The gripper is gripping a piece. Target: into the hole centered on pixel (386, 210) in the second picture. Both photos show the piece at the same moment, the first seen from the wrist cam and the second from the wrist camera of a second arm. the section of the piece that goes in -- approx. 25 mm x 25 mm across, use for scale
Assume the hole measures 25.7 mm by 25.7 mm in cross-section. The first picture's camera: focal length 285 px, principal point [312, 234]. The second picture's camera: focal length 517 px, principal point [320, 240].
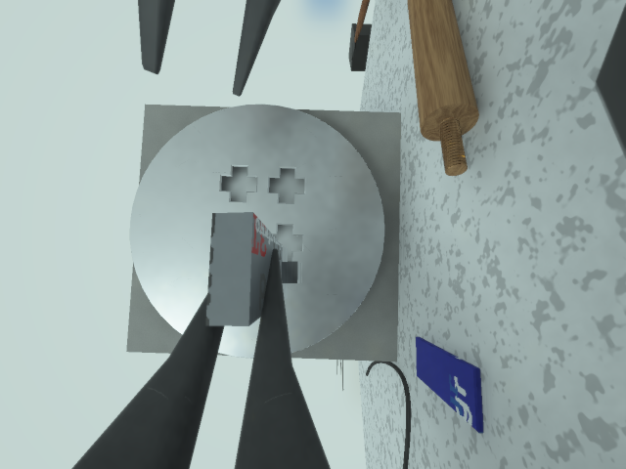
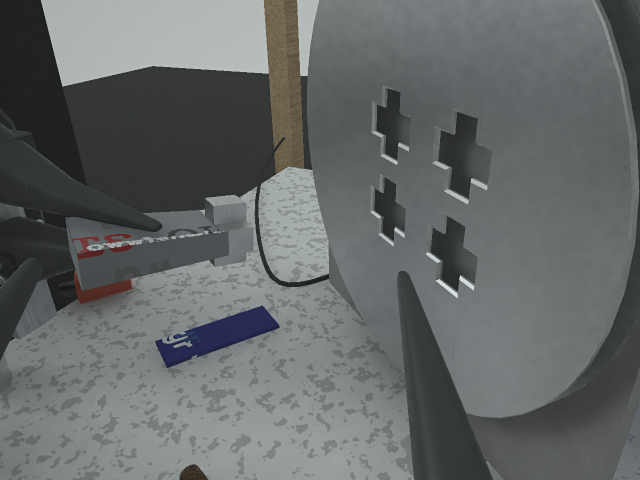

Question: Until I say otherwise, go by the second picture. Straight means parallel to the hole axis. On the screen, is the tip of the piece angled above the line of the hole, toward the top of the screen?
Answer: No

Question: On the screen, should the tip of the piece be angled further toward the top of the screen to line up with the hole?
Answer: Yes

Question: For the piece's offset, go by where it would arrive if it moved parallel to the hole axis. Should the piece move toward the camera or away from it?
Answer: toward

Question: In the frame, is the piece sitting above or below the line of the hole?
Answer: Above

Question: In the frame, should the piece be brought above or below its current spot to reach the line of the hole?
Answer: Below

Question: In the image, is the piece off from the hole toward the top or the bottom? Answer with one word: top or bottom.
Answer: top

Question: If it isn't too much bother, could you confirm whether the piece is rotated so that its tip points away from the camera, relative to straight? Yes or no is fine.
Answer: Yes
